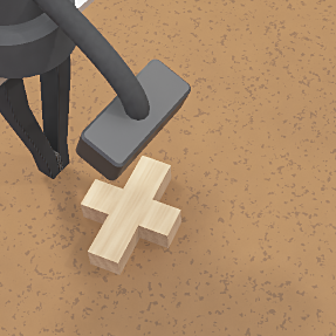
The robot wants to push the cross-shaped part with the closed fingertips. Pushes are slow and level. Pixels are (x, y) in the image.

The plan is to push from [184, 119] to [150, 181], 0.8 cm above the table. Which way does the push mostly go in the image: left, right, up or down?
down

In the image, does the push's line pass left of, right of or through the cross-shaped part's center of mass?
Through it

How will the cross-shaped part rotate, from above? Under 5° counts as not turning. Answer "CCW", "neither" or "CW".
neither
